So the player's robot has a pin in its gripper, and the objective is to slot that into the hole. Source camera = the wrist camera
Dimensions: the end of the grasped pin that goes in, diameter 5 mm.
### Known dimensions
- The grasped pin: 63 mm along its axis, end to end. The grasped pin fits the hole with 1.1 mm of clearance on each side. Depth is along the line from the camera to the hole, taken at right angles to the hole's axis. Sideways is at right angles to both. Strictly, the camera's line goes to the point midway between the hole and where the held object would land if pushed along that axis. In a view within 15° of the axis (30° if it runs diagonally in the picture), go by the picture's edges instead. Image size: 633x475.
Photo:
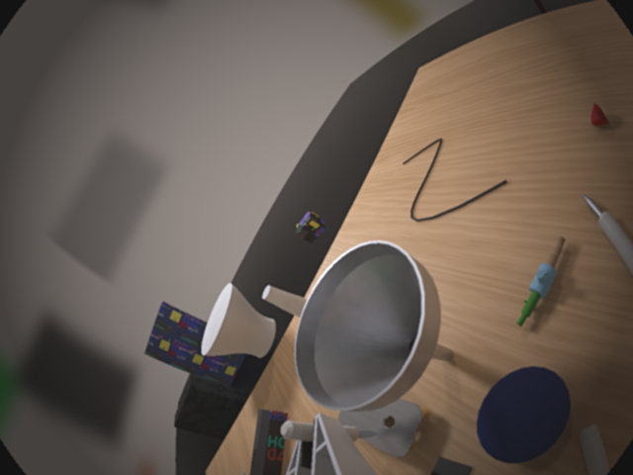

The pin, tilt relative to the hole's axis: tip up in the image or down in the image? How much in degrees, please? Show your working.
Tip at [378, 433]
50 mm back along its center line: [307, 432]
If it were straight, that would be at [309, 436]
The difference has a component of 4.1 px up in the image
At about 1.91 px/mm, that's 4.1 / 1.91 = 2.1 mm
Its back end leans asin(2.1 / 50) = 2° that way, so its tip points down in the image
So: Down, 2 deg
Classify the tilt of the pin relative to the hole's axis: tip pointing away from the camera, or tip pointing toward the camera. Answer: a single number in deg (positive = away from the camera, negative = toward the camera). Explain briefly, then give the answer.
If it were straight, the pin would be seen about 39° from end-on
It's seen about 41° from end-on
Its back end leans 41 - 39 = 2° away from the camera, so its tip points toward the camera
So: -2
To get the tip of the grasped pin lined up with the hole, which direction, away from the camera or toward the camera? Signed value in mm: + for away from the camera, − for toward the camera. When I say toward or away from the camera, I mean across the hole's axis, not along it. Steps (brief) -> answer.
Tip at [378, 433], hole at [388, 422]
Gap along the axis ≈ 0.5 mm
Pushed straight in, it lands at [378, 433]
Its miss has a component of 10.5 px away from the camera
Scale that way ≈ 1.35 px/mm
Offset = 10.5 / 1.35 = 7.8 mm
So: -7.8
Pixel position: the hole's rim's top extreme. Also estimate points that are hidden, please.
[388, 416]
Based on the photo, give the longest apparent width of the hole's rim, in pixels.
11 px
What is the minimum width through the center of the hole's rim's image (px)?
10 px
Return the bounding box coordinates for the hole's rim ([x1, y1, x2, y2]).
[383, 416, 393, 427]
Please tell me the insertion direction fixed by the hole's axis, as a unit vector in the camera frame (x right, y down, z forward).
[0.79, 0.47, 0.39]
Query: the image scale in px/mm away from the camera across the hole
1.4
